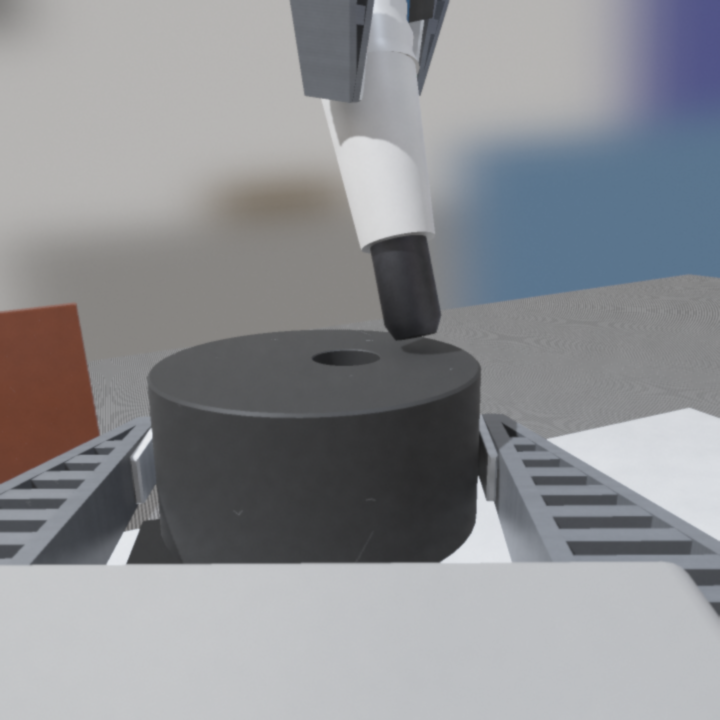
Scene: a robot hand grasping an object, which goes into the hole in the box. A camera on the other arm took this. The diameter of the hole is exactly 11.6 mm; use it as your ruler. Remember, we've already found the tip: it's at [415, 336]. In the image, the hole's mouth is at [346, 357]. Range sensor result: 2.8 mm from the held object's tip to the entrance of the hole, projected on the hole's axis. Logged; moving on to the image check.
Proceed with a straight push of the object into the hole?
Not yet. Tilt the object's back end 10° right and 16° closer to the camera, pivoting on its tip. Shift the object 12 mm left and 3 mm closer to the camera. Then slide it straight in.
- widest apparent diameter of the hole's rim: 67 px
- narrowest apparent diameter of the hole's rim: 16 px
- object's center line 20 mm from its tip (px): [394, 225]
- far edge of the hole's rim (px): [347, 349]
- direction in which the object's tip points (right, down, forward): [0.18, 0.98, -0.04]
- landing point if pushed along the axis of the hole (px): [415, 352]
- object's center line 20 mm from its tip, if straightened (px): [416, 220]
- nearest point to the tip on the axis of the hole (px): [346, 341]
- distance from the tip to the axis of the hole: 13 mm
